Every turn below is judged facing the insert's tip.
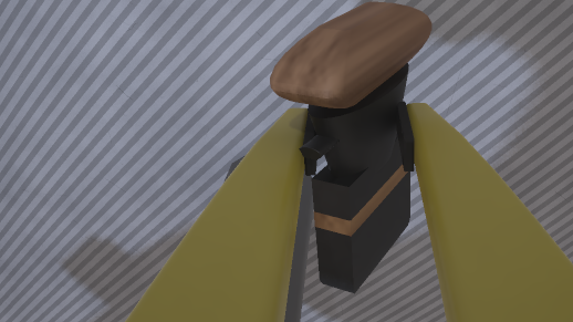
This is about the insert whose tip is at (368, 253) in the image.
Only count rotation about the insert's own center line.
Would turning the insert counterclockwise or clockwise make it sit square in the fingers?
Clockwise

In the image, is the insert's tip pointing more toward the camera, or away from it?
Away
